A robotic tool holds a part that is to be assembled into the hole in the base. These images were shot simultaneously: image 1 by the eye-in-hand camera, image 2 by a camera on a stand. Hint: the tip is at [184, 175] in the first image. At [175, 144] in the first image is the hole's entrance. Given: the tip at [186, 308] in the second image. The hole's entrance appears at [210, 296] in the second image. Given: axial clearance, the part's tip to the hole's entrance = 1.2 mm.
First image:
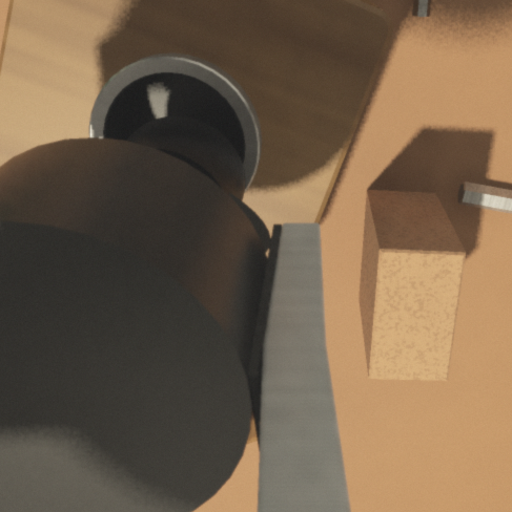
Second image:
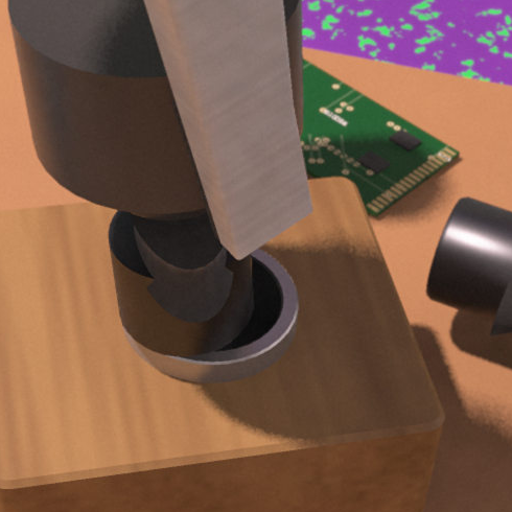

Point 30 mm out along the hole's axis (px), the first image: [142, 186]
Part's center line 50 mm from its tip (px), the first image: [115, 293]
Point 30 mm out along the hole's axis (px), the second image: [215, 185]
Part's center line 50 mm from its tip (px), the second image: [167, 111]
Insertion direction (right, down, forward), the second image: [-0.06, 0.71, 0.70]
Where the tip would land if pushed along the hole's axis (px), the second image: [186, 313]
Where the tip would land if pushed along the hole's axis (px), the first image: [185, 173]
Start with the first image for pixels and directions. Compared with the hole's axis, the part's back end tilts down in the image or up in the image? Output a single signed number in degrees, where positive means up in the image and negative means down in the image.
-4.4
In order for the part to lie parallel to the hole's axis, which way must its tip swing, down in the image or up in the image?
Down
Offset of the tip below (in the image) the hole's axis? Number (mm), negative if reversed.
+6.5
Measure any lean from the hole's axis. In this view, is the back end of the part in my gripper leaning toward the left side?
Yes
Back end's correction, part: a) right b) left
a
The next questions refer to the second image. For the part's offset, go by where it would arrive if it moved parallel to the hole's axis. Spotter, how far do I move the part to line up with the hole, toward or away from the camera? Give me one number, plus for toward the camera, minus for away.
-4.8 mm
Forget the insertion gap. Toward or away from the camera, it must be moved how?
Away from the camera
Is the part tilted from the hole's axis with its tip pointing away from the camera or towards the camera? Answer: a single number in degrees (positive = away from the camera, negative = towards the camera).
+0.5
